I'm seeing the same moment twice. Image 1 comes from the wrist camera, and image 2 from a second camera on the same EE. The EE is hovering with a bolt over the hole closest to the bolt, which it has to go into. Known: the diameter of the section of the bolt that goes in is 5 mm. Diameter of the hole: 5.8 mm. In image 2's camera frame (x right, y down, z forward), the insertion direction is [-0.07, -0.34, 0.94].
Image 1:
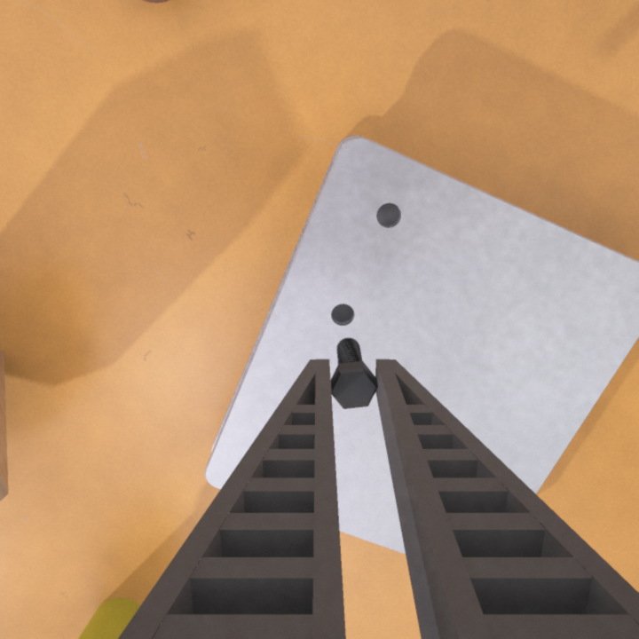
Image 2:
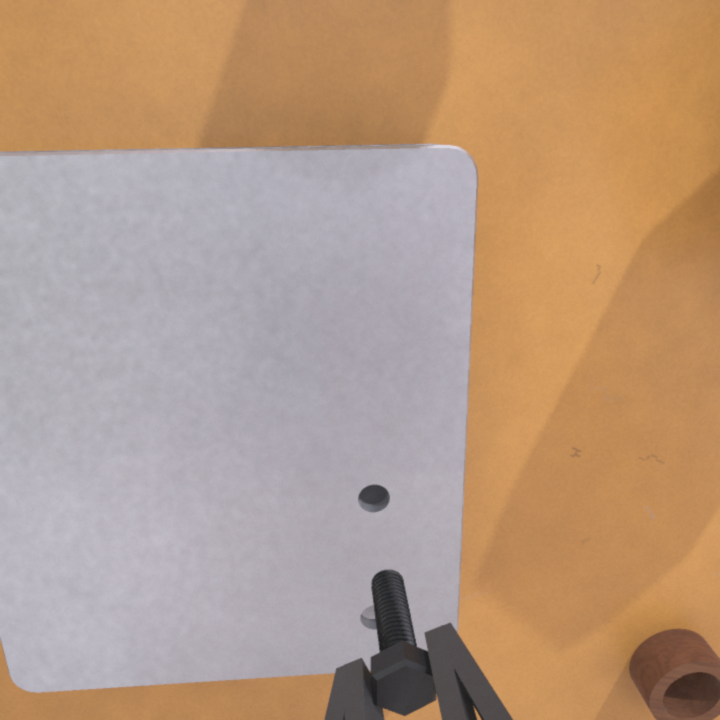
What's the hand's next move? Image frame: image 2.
It's lined up and straight, so guide it straight in.
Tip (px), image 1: (348, 347)
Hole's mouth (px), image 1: (342, 314)
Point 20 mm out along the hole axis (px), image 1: (346, 344)
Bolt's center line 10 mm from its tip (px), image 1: (350, 367)
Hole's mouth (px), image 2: (374, 498)
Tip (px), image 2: (387, 582)
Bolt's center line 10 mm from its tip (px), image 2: (395, 630)
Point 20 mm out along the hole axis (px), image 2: (385, 568)
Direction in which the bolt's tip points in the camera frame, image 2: [-0.07, -0.34, 0.94]
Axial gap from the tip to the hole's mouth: 23 mm
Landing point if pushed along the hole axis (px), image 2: (373, 500)
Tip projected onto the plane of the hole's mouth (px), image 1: (343, 313)
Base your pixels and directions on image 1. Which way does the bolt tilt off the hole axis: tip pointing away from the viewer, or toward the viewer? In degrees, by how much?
0.1° toward
